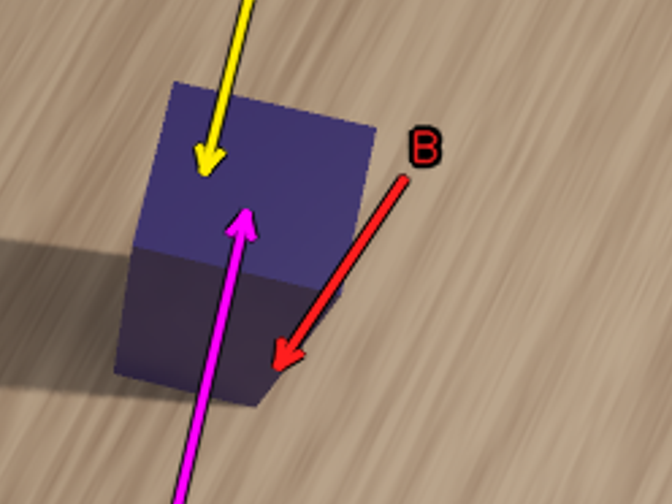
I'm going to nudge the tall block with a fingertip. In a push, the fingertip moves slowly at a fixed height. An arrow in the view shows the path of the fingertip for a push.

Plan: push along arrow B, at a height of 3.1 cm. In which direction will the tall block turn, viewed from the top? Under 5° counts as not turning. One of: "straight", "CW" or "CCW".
CW

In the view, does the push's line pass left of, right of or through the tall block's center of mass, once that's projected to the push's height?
Right of it

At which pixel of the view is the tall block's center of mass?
(221, 272)

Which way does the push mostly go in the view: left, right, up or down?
down

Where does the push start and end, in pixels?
From (403, 179) to (278, 365)
